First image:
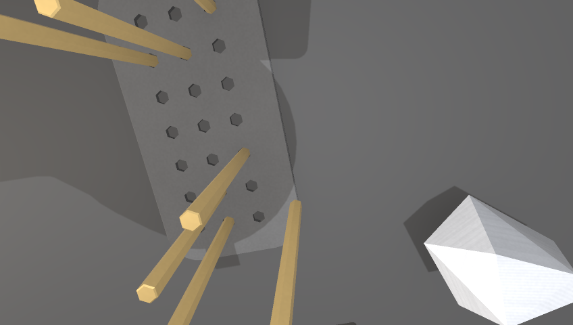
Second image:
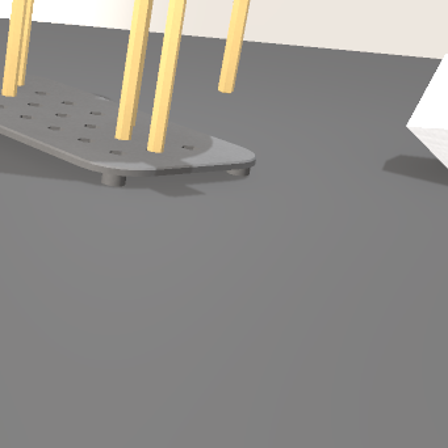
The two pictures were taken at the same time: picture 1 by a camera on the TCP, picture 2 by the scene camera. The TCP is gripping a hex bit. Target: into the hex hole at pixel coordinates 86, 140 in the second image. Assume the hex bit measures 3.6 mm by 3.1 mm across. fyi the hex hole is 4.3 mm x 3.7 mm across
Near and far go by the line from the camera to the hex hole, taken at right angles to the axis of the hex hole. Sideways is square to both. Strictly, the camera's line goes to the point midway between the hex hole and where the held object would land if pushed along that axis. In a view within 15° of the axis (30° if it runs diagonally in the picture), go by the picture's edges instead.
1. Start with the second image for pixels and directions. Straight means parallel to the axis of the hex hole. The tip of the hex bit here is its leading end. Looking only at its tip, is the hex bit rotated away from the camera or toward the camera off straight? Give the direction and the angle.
Away from the camera, 8°

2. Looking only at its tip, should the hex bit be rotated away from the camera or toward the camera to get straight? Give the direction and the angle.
Toward the camera, 8°

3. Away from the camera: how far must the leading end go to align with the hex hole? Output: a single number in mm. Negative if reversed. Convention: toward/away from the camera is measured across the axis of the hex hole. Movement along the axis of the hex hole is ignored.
-19.7

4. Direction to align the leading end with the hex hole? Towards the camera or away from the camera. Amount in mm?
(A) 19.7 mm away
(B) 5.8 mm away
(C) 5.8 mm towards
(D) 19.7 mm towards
D
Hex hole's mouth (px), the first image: (190, 197)
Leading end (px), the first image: (296, 204)
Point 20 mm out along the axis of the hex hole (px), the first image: (165, 223)
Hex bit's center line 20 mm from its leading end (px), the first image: (290, 246)
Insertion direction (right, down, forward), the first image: [0.02, -0.23, 0.97]
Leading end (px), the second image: (225, 91)
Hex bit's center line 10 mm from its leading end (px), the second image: (233, 48)
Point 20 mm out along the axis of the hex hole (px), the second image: (99, 49)
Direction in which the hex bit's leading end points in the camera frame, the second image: [-0.07, 0.86, 0.50]
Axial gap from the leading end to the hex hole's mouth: 10.9 mm
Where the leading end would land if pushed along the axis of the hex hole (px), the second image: (217, 138)
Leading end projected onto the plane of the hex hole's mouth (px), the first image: (295, 192)

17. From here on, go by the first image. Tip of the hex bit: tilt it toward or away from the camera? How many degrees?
Away, 8°

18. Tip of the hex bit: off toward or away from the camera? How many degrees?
Toward, 8°
